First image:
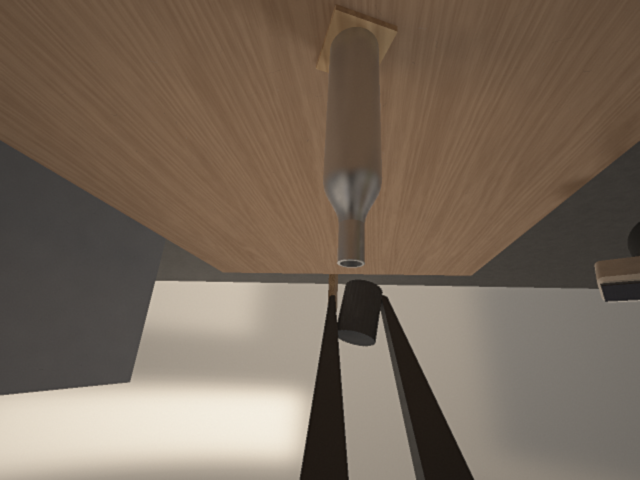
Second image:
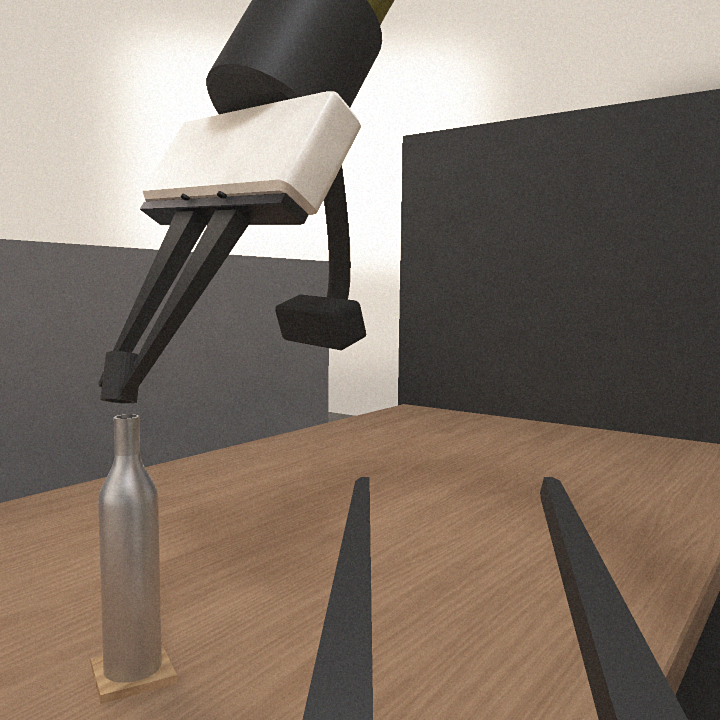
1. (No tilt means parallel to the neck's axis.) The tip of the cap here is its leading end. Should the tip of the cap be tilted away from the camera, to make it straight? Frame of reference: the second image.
Yes
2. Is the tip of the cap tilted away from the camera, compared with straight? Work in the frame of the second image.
No
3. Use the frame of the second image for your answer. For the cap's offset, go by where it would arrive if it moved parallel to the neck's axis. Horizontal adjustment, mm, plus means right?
3.3 mm
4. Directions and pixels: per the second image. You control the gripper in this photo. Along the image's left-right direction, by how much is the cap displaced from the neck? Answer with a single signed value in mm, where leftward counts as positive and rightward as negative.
+3.3 mm
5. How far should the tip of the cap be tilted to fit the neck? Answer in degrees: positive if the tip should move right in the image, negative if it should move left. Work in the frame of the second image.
+7.5°
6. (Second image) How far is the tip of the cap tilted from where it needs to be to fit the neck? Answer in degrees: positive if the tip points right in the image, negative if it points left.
-7.5°
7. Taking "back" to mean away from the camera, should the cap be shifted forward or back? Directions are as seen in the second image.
back
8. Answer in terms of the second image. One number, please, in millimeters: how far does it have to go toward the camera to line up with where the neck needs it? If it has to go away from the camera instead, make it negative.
-8.7 mm
